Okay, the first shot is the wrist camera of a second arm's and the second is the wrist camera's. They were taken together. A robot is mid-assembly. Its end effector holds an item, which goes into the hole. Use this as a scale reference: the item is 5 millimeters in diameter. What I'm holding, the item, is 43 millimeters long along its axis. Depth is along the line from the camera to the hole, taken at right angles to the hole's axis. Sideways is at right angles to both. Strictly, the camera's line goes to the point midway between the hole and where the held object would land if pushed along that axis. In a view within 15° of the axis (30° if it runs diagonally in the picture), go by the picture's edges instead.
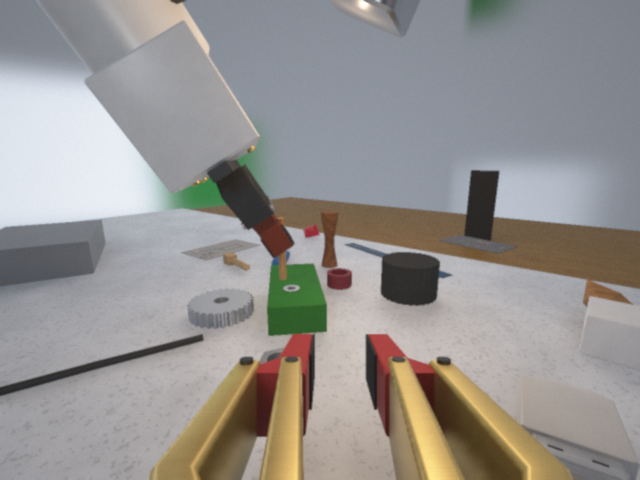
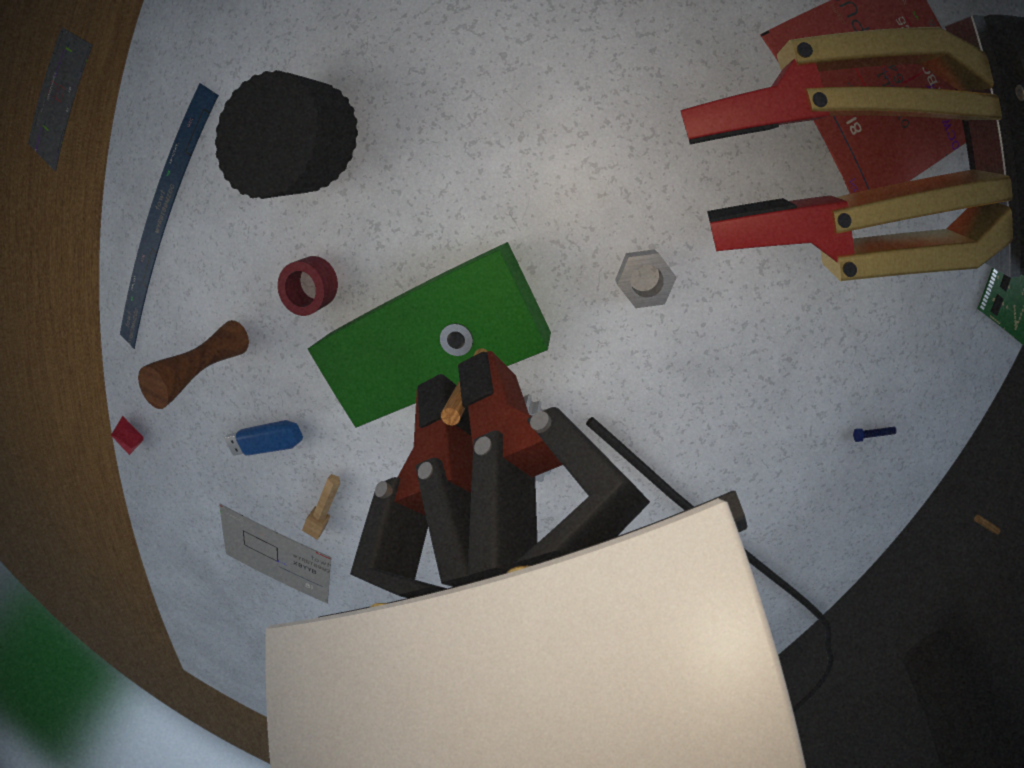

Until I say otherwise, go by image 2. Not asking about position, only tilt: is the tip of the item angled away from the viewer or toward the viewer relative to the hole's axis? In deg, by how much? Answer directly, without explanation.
0°
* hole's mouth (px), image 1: (291, 288)
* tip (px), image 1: (283, 278)
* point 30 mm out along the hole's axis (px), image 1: (290, 249)
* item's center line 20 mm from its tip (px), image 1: (282, 251)
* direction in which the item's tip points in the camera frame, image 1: [0.00, 0.97, 0.24]
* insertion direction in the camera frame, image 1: [0.00, 0.97, 0.24]
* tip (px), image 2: (482, 355)
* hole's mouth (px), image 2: (455, 340)
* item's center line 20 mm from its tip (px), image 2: (469, 379)
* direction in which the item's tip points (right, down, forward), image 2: [0.13, -0.42, 0.90]
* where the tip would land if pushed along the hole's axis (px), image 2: (488, 343)
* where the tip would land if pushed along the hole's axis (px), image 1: (283, 294)
